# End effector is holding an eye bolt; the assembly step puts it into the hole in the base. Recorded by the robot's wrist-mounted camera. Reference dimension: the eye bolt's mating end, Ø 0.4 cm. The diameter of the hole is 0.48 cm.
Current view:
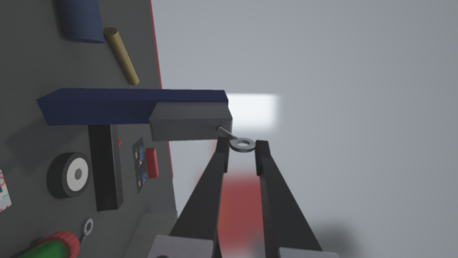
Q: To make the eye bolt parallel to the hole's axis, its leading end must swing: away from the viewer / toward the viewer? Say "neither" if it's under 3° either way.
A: neither
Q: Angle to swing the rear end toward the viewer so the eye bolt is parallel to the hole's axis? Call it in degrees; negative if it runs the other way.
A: -2
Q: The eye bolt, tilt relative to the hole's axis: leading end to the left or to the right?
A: Left
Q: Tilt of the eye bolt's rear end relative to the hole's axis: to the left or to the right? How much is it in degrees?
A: Right, 24°
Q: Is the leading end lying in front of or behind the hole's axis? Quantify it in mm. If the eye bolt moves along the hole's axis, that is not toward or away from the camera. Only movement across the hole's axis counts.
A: In front, 0.3 mm
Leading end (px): (219, 129)
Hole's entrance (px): (219, 129)
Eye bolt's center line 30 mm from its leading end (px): (243, 145)
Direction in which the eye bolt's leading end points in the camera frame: [-0.54, -0.32, 0.78]
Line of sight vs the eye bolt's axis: 36°
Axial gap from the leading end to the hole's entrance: 0.9 mm
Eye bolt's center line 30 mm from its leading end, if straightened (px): (224, 153)
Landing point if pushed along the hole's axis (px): (219, 128)
